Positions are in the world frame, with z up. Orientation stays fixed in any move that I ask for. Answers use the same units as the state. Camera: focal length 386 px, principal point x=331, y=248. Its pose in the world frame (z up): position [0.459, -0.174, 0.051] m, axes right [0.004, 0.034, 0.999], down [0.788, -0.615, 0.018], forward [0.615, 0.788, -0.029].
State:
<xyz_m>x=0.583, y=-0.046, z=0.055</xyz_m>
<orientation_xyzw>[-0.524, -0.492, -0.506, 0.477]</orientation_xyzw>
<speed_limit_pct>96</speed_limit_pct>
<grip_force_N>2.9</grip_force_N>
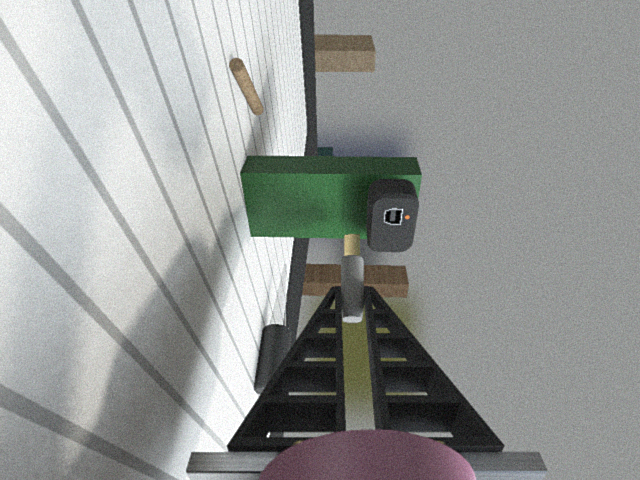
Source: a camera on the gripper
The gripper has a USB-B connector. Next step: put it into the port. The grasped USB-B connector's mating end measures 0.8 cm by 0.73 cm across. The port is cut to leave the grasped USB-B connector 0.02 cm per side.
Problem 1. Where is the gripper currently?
x=0.583, y=-0.046, z=0.055
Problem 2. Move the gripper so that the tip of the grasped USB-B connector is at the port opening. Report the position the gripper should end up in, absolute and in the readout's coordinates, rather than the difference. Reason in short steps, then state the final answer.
Now at x=0.583, y=-0.046, z=0.055
Move by x=-0.012, y=0.001, z=0.019
x: 0.583 - 0.012 = 0.571
y: -0.046 + 0.001 = -0.045
z: 0.055 + 0.019 = 0.074
=> x=0.571, y=-0.045, z=0.074
